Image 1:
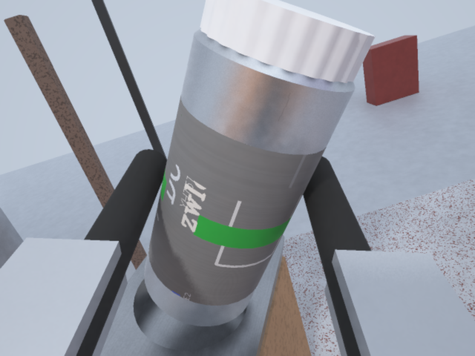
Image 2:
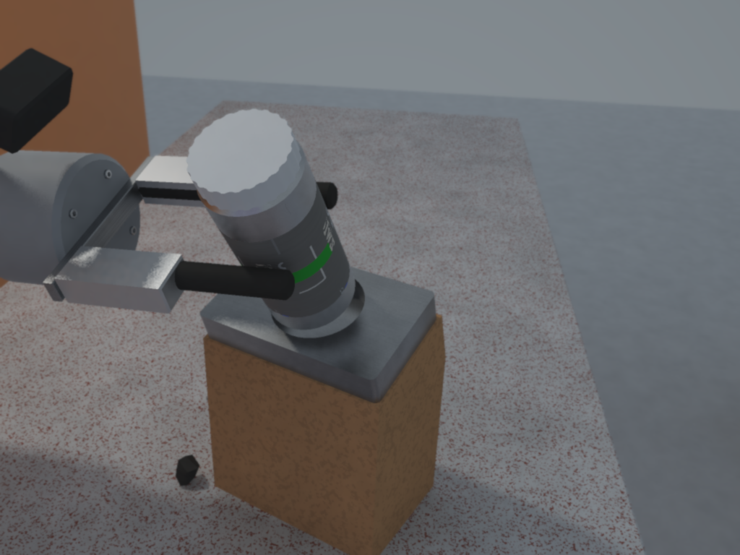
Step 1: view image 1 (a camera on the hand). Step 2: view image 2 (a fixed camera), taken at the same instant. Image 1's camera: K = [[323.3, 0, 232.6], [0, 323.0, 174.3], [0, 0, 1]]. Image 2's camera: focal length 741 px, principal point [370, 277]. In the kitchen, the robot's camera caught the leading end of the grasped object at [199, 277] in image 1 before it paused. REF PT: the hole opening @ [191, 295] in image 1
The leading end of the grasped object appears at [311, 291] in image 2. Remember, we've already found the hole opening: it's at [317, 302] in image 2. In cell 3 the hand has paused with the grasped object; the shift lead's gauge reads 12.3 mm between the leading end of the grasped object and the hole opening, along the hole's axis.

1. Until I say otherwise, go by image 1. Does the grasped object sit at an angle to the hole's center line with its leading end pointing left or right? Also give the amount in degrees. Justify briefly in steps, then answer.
Leading end at [199, 277]
50 mm back along its center line: [229, 192]
If it were straight, that would be at [195, 186]
The difference has a component of 32.8 px right
At about 2.63 px/mm, that's 32.8 / 2.63 = 12.5 mm
Its tail end leans asin(12.5 / 50) = 14° that way, so its leading end points left
Final answer: 14° left

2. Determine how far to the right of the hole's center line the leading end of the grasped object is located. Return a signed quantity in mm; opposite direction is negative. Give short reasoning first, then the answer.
Leading end at [199, 277], hole at [191, 295]
Gap along the axis ≈ 12.3 mm
Pushed straight in, it lands at [199, 295]
Its miss has a component of 8.1 px right
Scale that way ≈ 2.11 px/mm
Offset = 8.1 / 2.11 = 3.8 mm
Final answer: 3.8

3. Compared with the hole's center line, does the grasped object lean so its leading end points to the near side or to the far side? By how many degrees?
3° to the far side

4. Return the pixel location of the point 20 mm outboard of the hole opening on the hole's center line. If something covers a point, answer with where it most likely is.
[190, 265]

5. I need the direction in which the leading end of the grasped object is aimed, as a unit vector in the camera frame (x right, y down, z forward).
[-0.28, 0.82, 0.51]

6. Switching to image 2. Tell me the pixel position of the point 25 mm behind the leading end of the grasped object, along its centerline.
[299, 266]

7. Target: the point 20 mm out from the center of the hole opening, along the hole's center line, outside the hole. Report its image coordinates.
[311, 276]

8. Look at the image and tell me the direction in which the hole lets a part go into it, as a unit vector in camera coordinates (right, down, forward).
[0.13, 0.73, 0.67]

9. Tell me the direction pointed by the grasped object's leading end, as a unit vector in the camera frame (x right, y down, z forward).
[0.20, 0.54, 0.82]

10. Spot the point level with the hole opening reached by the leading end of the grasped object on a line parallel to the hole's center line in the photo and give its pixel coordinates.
[315, 307]

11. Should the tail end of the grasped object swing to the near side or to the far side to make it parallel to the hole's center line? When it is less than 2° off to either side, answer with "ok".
far side

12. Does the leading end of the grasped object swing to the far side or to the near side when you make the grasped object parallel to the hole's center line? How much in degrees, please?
13° to the near side
